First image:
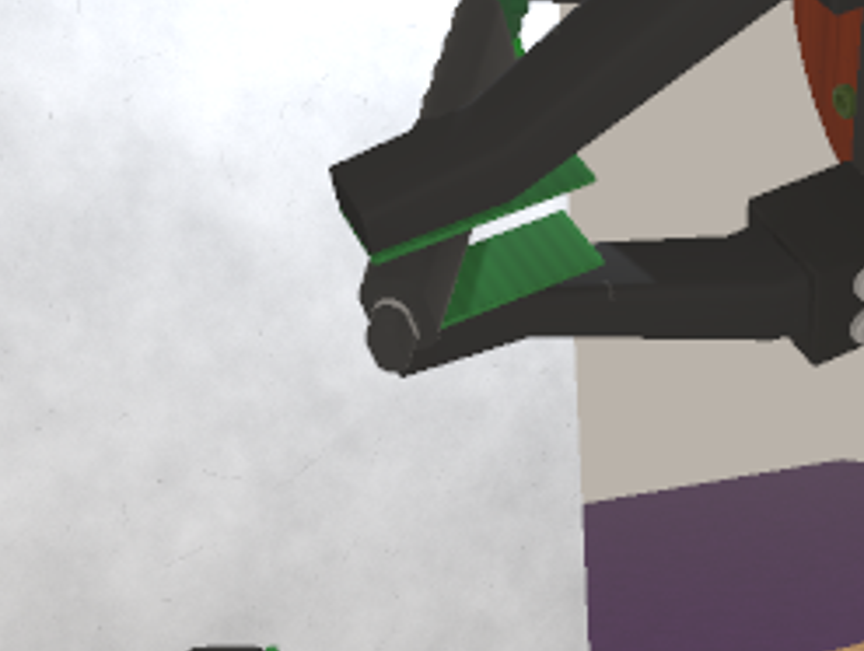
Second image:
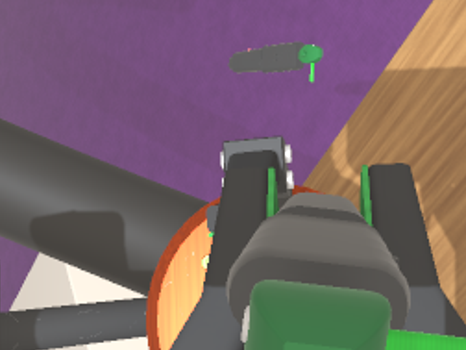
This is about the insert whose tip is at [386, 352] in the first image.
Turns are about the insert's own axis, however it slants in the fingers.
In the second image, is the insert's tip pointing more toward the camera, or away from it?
away

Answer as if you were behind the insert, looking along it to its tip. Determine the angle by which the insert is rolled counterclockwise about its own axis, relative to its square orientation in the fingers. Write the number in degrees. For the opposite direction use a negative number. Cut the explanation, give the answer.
-8

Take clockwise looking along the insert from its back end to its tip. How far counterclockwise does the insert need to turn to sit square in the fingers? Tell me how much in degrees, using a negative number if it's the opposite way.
8

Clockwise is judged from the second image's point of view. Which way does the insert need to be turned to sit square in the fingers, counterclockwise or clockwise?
counterclockwise
